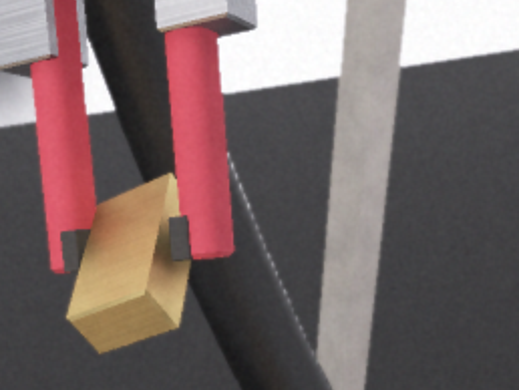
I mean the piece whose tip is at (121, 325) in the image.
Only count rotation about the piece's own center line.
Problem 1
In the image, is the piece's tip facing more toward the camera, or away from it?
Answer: toward
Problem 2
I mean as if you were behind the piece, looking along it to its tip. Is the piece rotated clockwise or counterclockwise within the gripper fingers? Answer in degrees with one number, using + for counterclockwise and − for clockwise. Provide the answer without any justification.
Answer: -11
